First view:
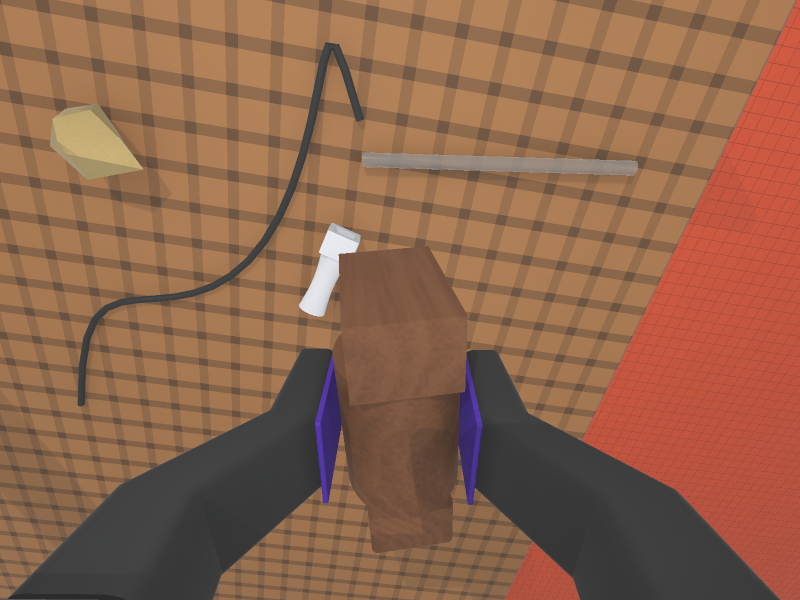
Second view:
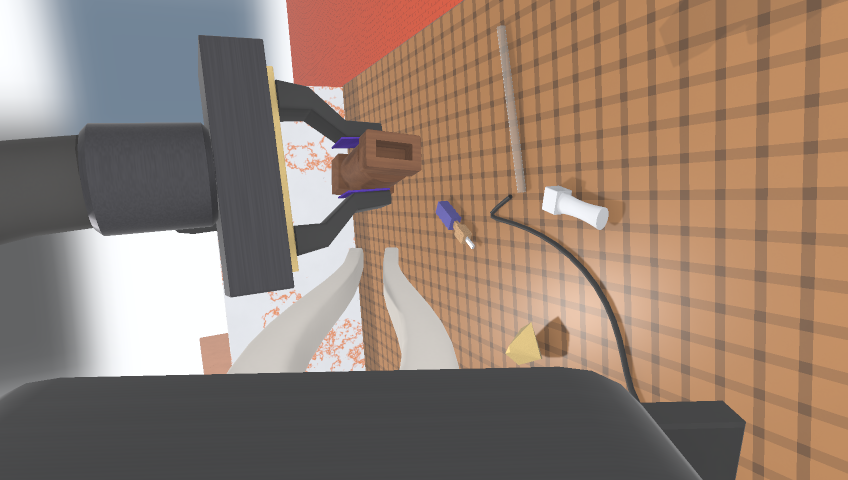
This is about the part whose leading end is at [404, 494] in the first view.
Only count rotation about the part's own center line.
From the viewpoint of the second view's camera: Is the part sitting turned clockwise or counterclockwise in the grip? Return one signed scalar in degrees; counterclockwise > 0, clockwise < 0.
-8
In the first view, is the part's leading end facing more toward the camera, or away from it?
away
